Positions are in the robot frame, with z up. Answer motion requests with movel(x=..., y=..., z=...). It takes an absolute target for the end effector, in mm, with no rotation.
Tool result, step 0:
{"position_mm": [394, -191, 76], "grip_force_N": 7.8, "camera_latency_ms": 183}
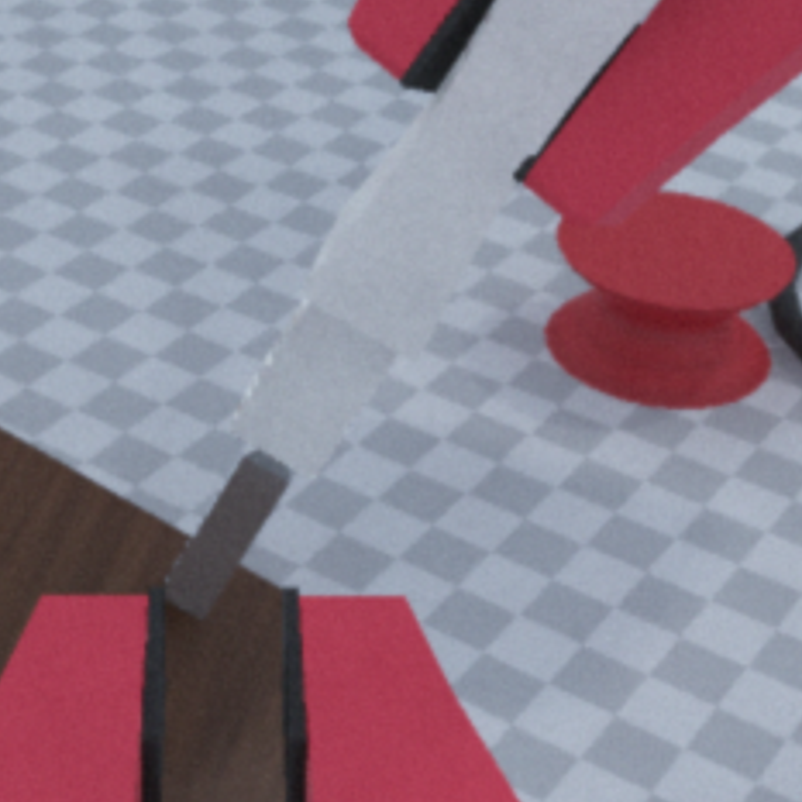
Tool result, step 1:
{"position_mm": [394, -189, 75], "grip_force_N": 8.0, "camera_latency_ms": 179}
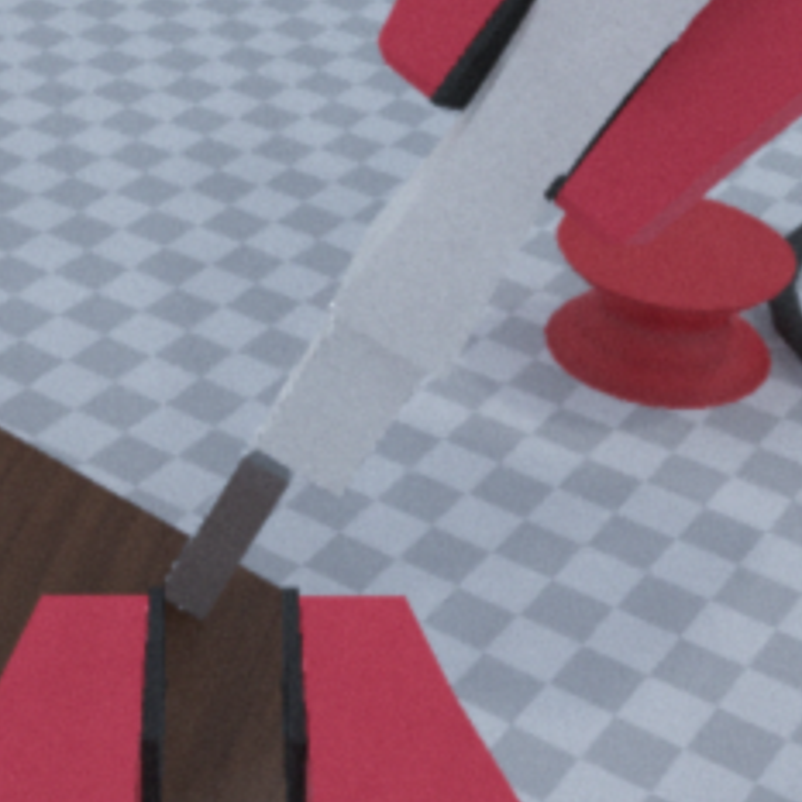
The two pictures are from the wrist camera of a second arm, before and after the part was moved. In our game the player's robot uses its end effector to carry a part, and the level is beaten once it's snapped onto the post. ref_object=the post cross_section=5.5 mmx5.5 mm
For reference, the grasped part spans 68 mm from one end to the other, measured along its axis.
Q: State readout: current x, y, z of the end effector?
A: [394, -189, 75]
